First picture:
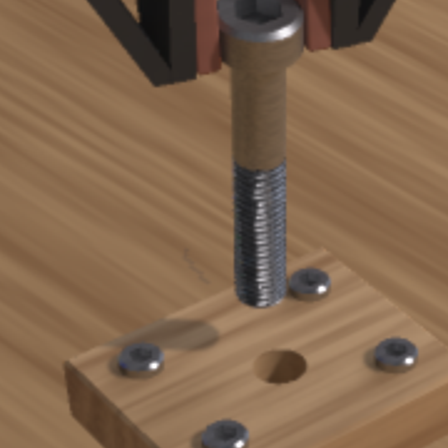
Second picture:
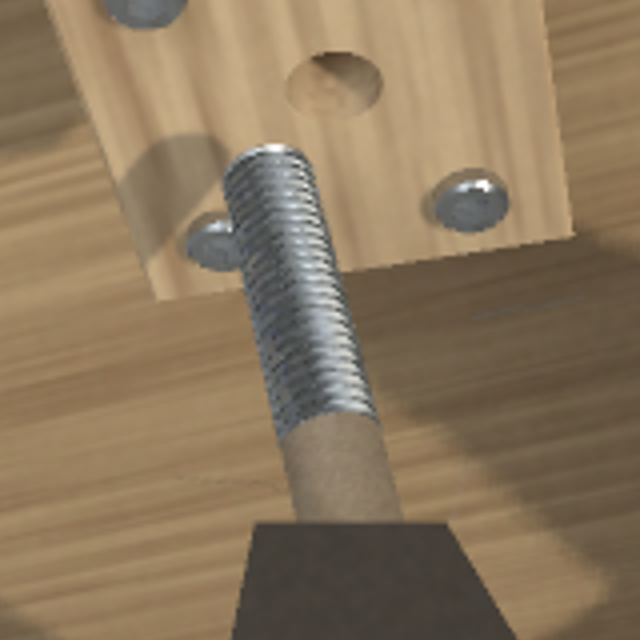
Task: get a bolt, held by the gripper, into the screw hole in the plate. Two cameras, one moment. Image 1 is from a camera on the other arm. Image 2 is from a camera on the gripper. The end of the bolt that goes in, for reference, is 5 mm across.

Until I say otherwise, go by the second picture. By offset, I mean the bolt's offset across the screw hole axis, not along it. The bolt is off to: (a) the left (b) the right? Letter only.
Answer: a

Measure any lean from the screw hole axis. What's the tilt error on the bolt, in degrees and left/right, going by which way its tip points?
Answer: 7° left
